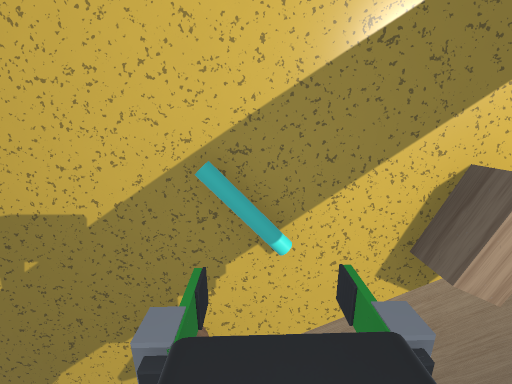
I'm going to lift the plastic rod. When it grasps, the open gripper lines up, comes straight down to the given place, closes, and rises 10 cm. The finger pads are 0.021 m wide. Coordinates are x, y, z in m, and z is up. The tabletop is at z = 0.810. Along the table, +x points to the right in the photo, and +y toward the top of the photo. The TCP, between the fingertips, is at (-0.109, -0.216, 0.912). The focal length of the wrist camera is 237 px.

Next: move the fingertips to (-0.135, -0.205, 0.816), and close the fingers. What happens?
It's held firmly, and lifts cleanly.

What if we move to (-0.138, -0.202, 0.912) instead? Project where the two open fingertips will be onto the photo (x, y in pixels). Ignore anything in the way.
(147, 261) and (282, 258)

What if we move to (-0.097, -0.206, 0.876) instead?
(234, 235) and (337, 233)

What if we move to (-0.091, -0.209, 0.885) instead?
(242, 245) and (351, 243)

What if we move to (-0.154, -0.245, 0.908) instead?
(131, 324) and (251, 321)
